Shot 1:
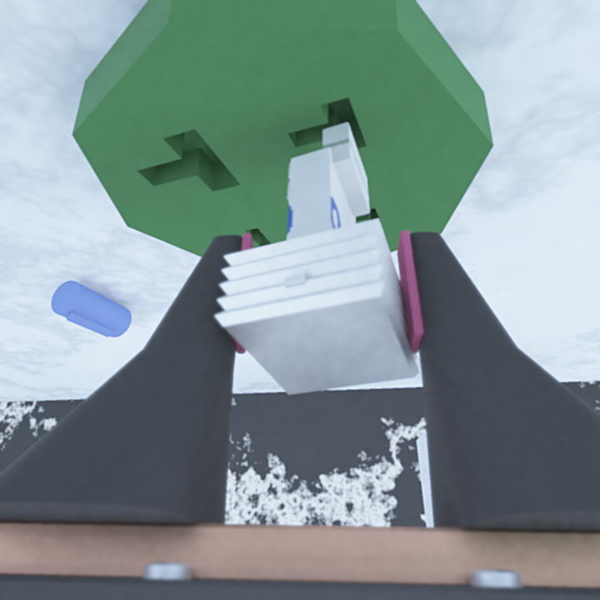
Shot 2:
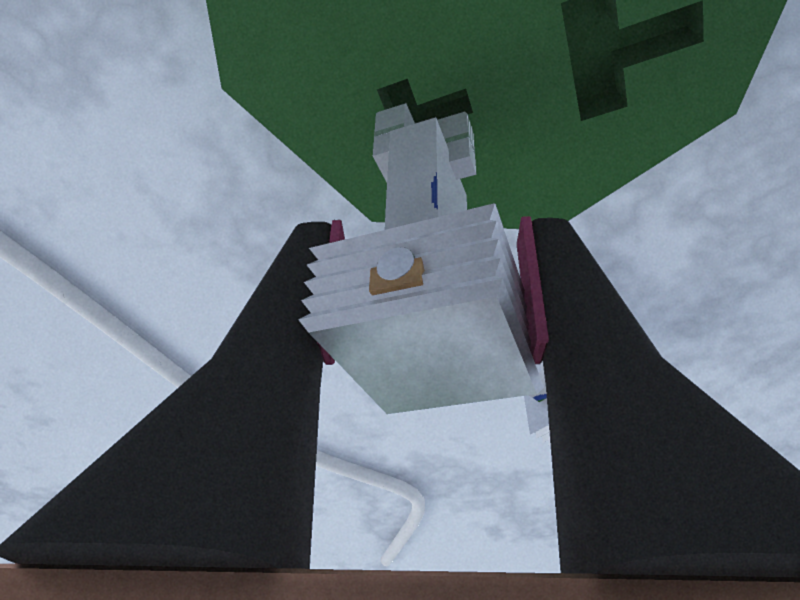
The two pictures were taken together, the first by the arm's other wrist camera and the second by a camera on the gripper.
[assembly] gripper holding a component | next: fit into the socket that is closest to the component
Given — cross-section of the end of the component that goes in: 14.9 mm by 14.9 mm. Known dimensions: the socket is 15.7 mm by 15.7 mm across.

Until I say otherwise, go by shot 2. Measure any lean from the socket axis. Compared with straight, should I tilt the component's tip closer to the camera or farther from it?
Farther from the camera.
